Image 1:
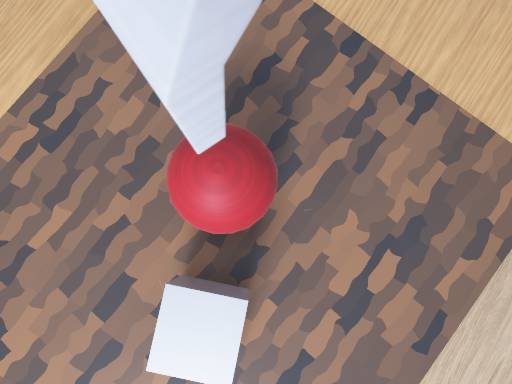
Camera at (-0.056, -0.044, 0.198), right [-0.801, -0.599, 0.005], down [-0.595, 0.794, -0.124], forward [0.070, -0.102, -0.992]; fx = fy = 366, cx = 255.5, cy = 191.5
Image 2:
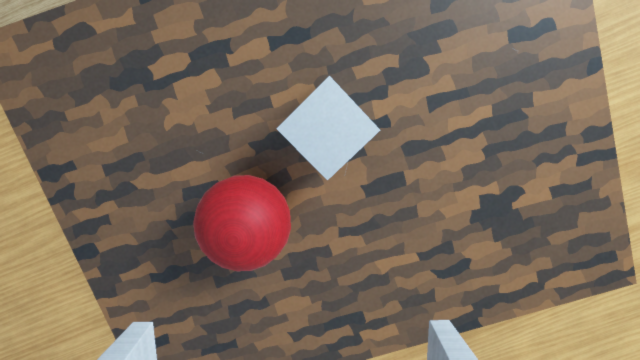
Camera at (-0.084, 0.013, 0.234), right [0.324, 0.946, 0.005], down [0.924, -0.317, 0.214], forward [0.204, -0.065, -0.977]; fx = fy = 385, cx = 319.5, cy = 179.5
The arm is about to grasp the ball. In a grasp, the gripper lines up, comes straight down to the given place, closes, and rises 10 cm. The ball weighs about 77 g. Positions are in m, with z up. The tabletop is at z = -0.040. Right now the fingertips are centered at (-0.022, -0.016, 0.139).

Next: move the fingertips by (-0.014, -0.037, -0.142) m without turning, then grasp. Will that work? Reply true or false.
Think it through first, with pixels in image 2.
Open fingertips: (185, 202) and (304, 201)
Their height above the table: 0.037 m
Way in: clear.
The fingers overlap it by 0.024 m from their tips.
Width at the pads: 0.057 m
Once gripped, the pads press on it about 20° from head-on.
Weight: about 77 g
Center of mass: (243, 222), 0.016 m horizontally from the middle of where it's gripped
The pads can hold that.
Answer: true
